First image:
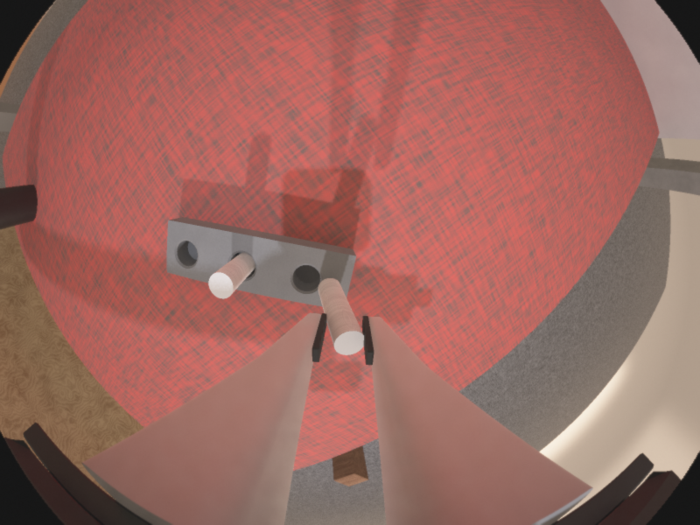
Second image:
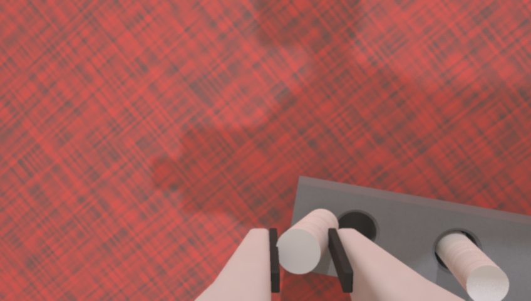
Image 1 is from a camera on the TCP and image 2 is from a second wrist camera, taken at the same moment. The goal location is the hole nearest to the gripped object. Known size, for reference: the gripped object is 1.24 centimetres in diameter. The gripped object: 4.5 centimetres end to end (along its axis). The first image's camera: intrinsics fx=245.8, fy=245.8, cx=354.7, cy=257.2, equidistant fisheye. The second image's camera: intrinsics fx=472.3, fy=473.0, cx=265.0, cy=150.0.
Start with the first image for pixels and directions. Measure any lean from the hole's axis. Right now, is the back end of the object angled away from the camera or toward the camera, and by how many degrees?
Away from the camera, 6 degrees
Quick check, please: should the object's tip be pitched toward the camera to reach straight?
No
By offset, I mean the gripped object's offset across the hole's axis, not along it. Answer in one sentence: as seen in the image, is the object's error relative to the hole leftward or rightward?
Its error is rightward.
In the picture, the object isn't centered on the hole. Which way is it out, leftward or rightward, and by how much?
Rightward, 13 mm
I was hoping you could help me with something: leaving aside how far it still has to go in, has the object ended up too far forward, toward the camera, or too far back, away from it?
back
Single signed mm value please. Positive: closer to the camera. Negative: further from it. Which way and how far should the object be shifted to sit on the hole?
3
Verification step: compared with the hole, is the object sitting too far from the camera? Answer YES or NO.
YES
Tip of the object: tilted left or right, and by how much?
Left by 10°
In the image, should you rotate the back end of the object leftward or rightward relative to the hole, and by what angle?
Leftward, 10°
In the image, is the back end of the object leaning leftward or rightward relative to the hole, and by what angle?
Rightward, 10°
